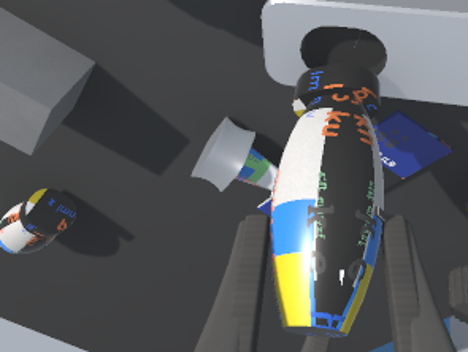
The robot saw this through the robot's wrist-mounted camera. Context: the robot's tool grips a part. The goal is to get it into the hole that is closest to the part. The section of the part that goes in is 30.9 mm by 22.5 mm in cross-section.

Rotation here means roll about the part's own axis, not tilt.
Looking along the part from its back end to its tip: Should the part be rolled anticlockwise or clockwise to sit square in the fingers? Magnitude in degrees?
Clockwise, 25°
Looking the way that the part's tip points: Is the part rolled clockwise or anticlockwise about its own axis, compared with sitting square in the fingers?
Anticlockwise
